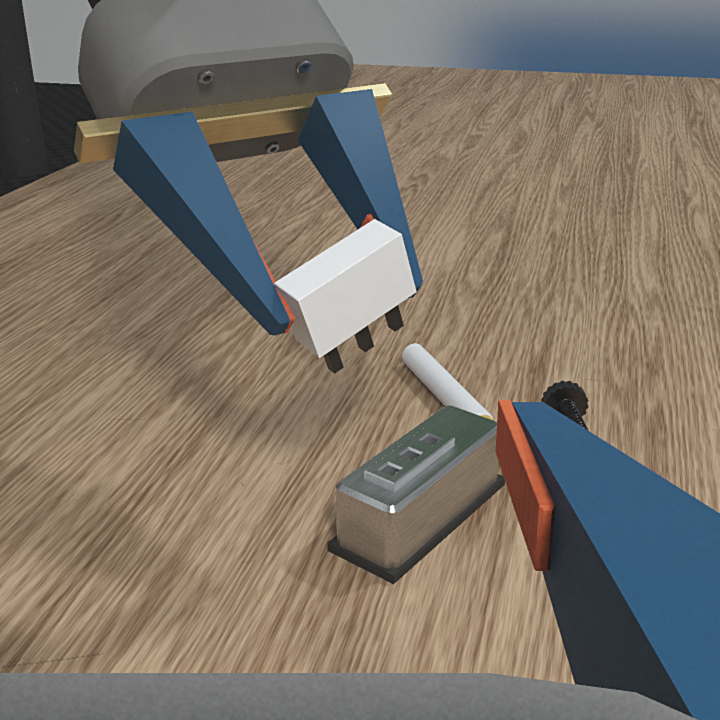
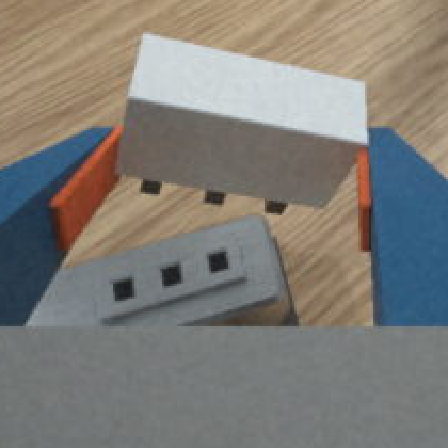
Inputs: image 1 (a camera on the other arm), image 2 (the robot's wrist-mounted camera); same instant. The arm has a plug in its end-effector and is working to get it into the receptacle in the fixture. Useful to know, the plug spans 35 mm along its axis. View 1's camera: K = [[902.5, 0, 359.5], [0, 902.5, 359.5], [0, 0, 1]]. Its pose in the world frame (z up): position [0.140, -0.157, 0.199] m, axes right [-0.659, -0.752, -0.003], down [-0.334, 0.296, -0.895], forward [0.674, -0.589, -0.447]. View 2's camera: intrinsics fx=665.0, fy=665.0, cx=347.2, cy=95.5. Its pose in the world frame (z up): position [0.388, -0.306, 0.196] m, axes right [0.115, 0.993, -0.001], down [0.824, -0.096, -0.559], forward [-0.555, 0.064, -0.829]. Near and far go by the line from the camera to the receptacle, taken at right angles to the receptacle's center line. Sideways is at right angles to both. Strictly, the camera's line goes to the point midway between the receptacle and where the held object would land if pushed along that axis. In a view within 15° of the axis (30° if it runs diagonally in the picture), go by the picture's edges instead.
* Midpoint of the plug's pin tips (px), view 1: (366, 346)
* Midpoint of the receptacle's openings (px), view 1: (410, 453)
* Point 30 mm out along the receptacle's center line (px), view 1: (412, 375)
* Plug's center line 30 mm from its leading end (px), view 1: (342, 271)
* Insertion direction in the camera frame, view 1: [0.00, 0.89, 0.45]
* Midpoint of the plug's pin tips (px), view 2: (213, 196)
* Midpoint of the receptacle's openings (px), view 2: (170, 274)
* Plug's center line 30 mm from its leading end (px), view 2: (249, 107)
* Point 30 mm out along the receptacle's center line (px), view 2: (139, 227)
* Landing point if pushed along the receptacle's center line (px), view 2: (244, 274)
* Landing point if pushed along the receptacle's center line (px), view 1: (366, 470)
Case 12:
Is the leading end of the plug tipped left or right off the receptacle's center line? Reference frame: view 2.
Left
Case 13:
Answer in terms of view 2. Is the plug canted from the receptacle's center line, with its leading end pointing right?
No
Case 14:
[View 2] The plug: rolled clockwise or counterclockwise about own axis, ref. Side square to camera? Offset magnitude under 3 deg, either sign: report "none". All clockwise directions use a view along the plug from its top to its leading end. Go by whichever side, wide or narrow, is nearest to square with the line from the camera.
Counterclockwise
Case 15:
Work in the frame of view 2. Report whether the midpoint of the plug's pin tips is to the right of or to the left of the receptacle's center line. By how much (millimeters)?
Right, 15.7 mm
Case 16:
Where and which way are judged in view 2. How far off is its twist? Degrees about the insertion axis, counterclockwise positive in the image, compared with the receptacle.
-17
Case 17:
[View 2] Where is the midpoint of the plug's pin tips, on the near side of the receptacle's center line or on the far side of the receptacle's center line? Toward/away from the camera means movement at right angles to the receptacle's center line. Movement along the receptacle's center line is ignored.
Near side
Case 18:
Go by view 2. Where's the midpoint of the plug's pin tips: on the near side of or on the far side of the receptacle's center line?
Near side
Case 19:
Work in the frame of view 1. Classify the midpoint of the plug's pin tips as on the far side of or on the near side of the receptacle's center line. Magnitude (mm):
Near side, 11.1 mm
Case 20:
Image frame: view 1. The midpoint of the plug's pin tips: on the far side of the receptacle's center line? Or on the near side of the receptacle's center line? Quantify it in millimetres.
Near side, 11.1 mm
